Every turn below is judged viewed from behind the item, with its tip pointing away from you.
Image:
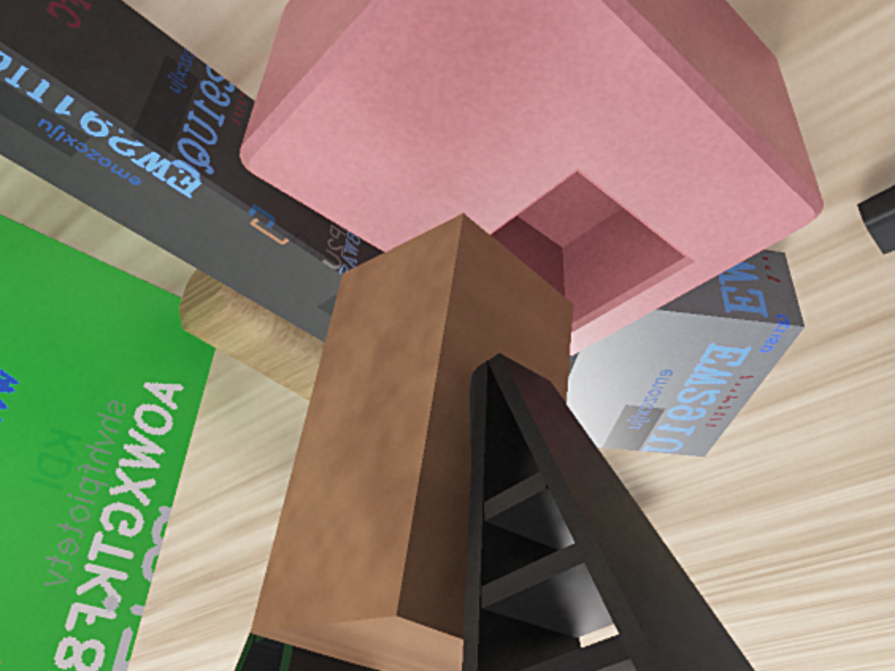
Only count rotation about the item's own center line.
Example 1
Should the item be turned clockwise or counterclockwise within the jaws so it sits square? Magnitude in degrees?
counterclockwise, 6 deg
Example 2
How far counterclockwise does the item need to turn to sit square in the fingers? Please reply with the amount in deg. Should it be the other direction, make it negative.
6
